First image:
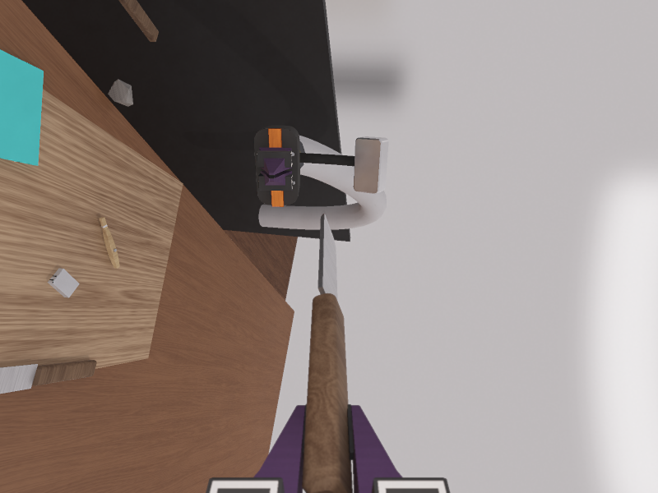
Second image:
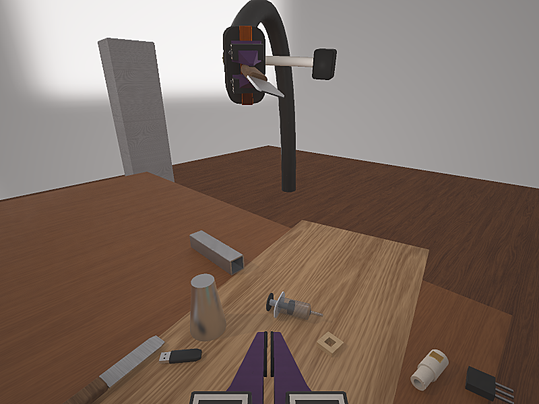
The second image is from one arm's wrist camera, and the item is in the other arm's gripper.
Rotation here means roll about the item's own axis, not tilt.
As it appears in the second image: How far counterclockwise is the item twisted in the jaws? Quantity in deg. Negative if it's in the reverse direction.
-18
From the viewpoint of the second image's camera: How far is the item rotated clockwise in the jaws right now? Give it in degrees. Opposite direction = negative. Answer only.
18
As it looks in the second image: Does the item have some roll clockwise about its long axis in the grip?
yes
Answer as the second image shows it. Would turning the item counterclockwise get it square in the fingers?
yes
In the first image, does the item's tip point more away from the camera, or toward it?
away
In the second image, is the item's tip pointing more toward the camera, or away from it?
toward
